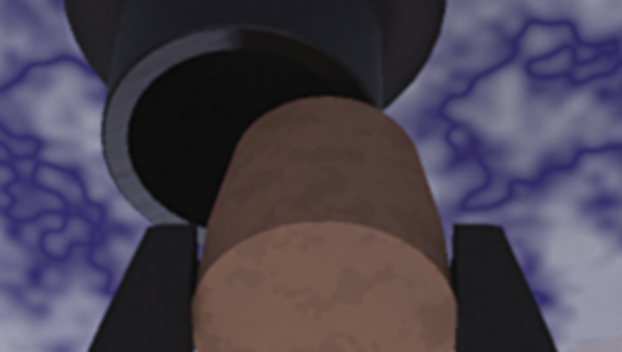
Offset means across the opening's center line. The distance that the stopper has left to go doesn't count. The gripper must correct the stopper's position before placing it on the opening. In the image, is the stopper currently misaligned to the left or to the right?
To the right
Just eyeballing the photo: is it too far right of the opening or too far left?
It's too far right.
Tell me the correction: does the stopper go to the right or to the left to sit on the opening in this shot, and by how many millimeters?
To the left, 10 millimeters
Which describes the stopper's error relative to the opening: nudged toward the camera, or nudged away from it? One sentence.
It's nudged away from the camera.
